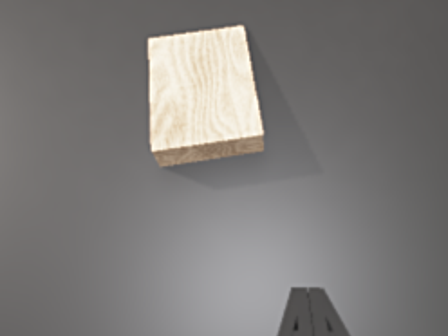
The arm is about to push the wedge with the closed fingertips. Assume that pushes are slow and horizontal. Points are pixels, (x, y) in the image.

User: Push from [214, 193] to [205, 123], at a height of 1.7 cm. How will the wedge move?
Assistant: It slides along with almost no turn.
